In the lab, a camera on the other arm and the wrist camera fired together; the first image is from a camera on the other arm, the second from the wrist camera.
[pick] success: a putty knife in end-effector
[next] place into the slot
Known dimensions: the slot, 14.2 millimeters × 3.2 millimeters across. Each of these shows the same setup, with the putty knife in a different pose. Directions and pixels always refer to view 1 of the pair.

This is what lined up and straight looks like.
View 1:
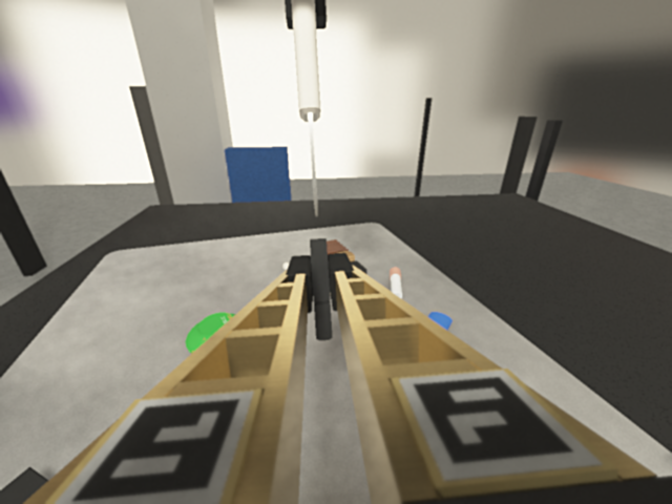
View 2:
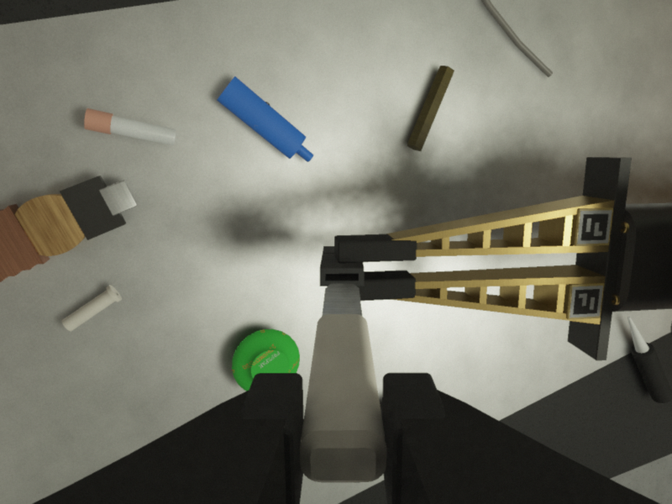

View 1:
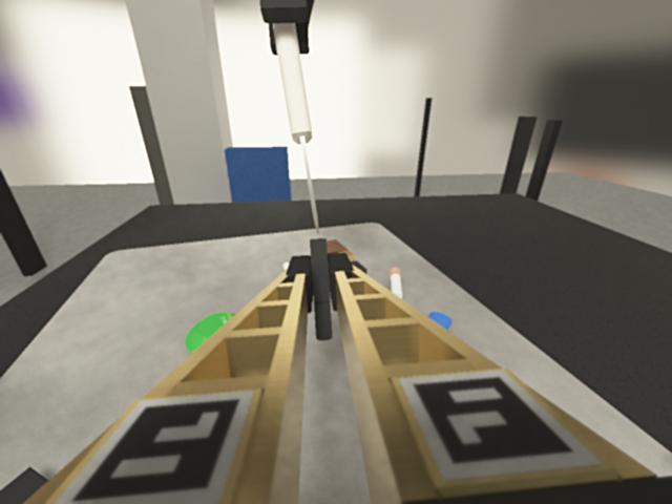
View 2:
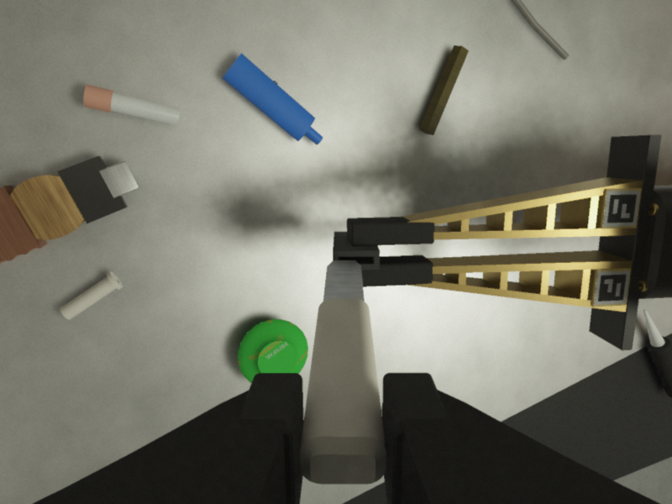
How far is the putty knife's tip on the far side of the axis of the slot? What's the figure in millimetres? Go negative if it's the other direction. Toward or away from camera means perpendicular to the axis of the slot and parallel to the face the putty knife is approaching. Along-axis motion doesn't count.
4.9

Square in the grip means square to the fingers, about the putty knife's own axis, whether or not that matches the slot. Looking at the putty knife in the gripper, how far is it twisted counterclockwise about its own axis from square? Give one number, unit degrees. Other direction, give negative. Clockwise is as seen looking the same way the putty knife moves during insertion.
0

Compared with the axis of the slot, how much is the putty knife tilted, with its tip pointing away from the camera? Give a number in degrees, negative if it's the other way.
0
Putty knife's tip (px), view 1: (318, 233)
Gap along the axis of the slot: 2.6 mm

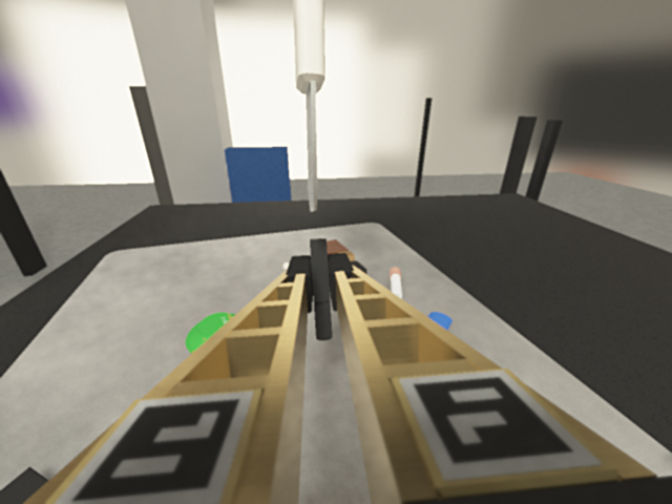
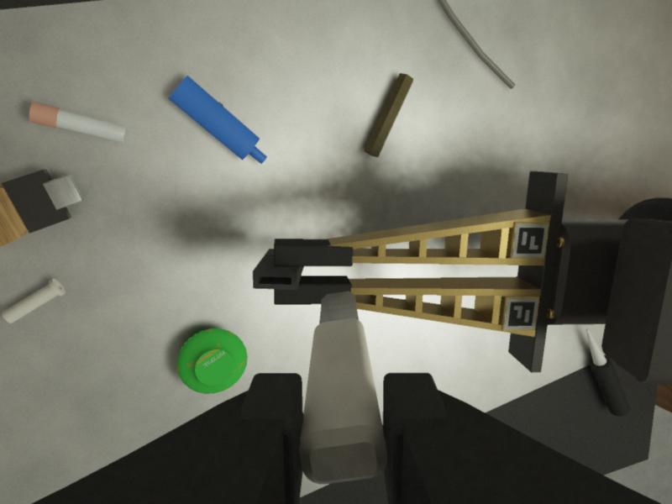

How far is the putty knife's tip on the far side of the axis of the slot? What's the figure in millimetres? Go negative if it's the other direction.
-27.1

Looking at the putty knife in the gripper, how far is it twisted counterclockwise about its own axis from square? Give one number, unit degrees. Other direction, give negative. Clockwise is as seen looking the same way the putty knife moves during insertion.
8

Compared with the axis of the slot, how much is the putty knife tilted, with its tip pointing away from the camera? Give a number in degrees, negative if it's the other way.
1
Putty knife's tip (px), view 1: (313, 211)
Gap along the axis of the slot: 11.9 mm

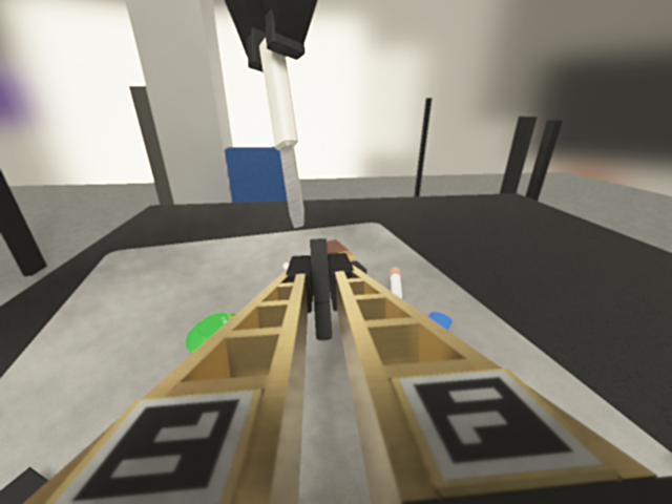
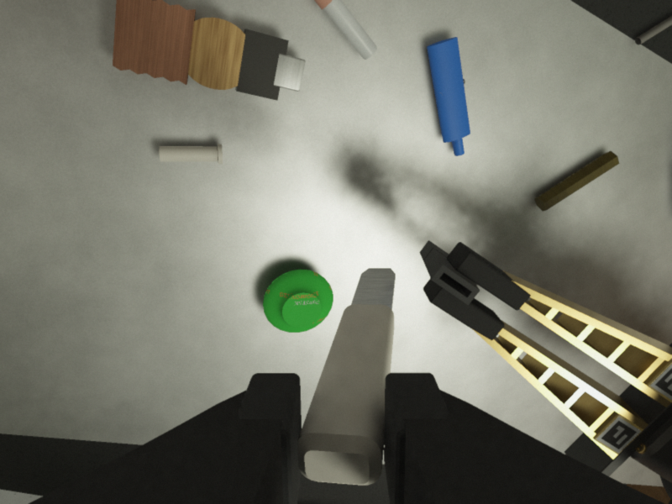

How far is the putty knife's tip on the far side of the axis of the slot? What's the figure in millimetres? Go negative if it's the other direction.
30.6

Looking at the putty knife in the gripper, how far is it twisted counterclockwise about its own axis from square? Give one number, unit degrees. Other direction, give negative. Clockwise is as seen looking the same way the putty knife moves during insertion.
2

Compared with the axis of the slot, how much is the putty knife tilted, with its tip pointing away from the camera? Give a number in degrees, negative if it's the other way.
-3
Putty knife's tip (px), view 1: (298, 226)
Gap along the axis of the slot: 7.0 mm
